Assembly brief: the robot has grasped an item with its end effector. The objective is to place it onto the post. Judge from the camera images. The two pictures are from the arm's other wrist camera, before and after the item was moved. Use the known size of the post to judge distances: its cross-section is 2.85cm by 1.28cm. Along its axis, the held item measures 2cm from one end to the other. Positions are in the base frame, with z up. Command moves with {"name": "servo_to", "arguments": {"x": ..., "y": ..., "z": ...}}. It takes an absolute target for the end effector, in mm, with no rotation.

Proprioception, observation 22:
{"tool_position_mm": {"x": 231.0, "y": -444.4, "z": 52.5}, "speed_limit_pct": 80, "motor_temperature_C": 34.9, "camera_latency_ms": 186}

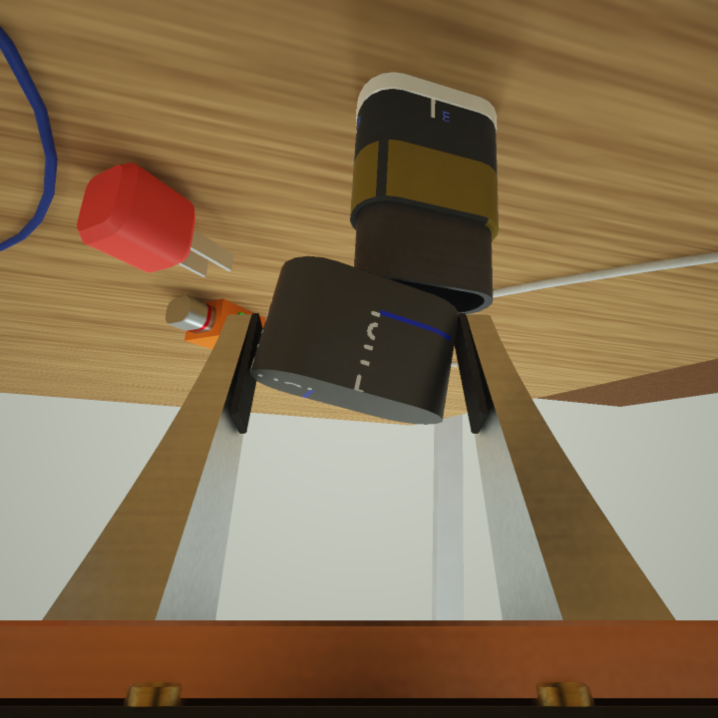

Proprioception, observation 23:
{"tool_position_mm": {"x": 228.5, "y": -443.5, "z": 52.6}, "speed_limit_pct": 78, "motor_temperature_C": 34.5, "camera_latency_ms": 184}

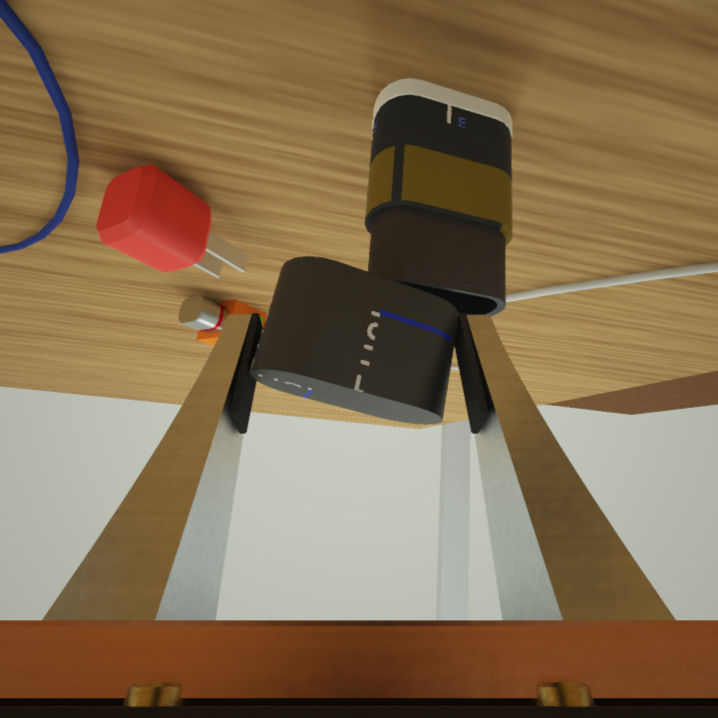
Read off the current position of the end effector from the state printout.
{"x": 228.5, "y": -443.5, "z": 52.6}
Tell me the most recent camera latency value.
184 ms
